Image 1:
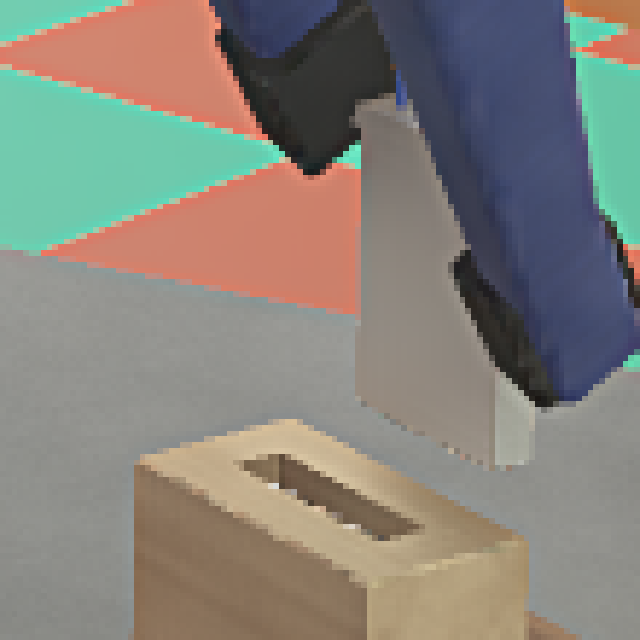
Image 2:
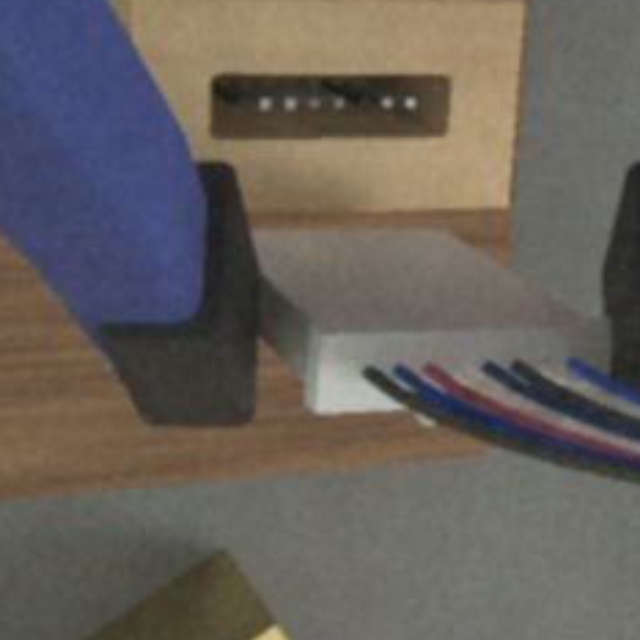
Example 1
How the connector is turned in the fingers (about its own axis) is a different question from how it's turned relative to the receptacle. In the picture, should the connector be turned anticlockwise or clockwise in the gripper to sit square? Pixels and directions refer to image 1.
anticlockwise
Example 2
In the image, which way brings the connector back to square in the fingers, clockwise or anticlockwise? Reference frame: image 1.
anticlockwise
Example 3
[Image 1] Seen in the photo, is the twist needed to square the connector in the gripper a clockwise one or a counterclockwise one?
It's a counterclockwise twist.
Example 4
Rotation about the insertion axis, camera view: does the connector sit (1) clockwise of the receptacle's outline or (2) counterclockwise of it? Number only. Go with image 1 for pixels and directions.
1
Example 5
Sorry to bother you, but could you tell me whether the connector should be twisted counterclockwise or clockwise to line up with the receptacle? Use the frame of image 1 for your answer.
Counterclockwise
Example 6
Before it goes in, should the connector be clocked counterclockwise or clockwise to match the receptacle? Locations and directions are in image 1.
counterclockwise
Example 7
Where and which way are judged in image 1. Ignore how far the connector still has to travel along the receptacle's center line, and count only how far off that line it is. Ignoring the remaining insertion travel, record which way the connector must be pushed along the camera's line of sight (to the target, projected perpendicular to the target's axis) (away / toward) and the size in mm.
Toward, 6.1 mm
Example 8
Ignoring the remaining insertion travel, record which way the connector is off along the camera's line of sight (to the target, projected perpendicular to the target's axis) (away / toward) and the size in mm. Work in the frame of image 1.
Away, 6.1 mm
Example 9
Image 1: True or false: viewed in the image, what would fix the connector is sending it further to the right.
False
